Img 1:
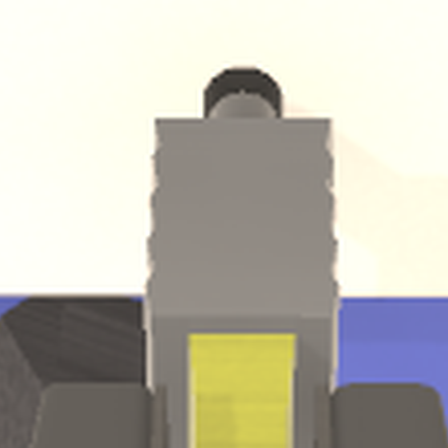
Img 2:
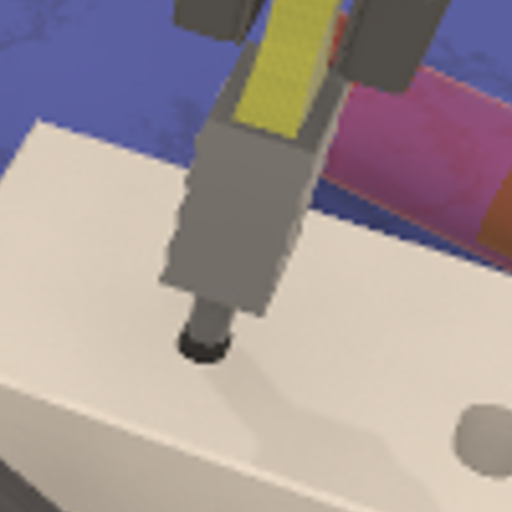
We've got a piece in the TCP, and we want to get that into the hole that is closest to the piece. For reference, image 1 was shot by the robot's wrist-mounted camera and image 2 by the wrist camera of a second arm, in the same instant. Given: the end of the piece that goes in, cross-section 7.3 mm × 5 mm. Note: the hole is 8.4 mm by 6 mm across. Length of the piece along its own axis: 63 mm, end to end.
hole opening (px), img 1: [242, 114]
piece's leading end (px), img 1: [242, 133]
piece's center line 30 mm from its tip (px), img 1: [241, 380]
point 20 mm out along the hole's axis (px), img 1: [242, 268]
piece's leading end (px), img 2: [209, 324]
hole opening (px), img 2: [204, 339]
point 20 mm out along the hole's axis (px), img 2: [244, 211]
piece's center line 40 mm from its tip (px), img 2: [298, 38]
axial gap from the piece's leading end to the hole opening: 3 mm
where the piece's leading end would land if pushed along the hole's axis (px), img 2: [204, 339]
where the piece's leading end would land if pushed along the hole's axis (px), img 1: [242, 114]

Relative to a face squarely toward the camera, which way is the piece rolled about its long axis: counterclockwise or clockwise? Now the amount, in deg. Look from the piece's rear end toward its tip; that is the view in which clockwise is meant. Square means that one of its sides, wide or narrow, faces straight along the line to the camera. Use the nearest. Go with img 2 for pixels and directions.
Unclear from this view: somewhere between 11° clockwise and 18° counterclockwise. A closer look or another angle would help.
